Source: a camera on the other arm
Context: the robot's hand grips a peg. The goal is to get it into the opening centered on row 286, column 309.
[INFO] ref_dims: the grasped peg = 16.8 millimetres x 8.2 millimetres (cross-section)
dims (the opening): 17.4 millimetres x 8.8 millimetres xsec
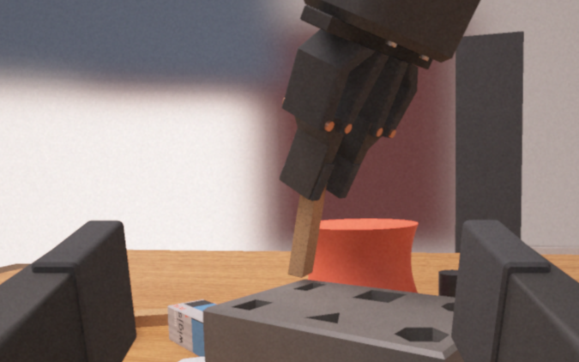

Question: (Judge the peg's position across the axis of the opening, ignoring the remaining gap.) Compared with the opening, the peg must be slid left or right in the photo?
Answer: Right

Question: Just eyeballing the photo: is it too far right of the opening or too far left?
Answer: It's too far left.

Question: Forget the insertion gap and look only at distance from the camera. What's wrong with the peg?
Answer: Too far from the camera.

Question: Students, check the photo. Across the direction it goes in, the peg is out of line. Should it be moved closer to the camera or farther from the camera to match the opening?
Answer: Closer

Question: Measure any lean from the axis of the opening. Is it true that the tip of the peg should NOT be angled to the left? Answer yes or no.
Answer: yes

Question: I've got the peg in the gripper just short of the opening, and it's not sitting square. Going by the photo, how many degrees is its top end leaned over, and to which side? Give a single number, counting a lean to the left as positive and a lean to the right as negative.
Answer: -10°

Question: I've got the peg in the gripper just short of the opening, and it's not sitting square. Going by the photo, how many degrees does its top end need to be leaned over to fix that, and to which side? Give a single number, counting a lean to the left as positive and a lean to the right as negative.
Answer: 10°
